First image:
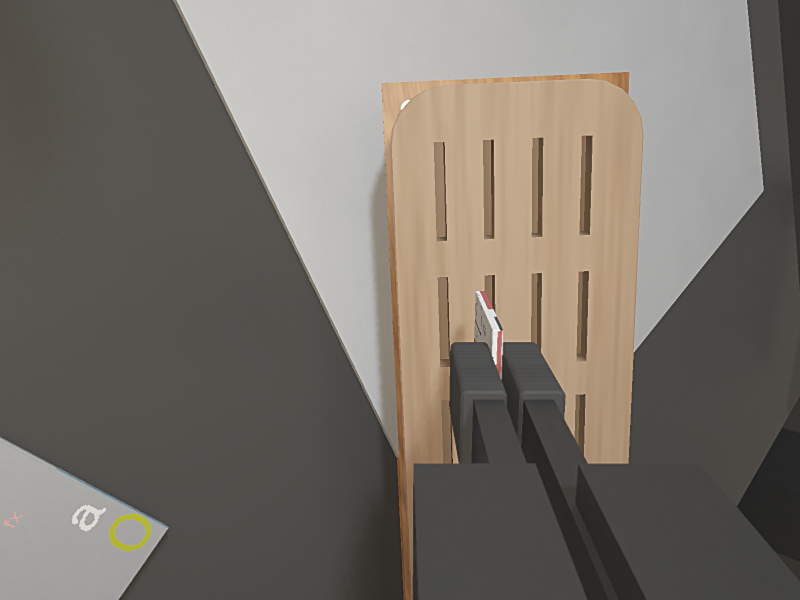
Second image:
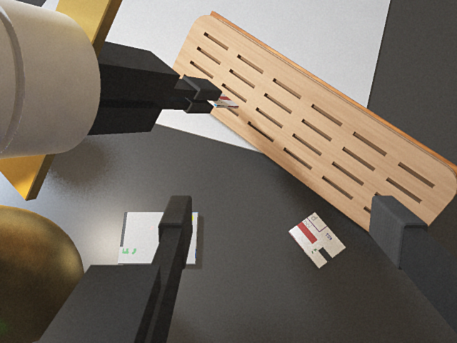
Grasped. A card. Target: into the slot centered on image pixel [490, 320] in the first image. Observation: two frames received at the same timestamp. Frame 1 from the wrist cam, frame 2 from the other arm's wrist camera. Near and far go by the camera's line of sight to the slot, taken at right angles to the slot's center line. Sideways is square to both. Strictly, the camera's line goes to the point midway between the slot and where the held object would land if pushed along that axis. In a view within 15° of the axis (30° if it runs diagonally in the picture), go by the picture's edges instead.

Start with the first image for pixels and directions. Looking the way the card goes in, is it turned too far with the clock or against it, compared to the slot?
With it

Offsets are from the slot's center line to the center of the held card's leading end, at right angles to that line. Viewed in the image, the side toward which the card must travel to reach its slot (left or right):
Right

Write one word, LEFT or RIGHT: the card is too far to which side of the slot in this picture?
LEFT
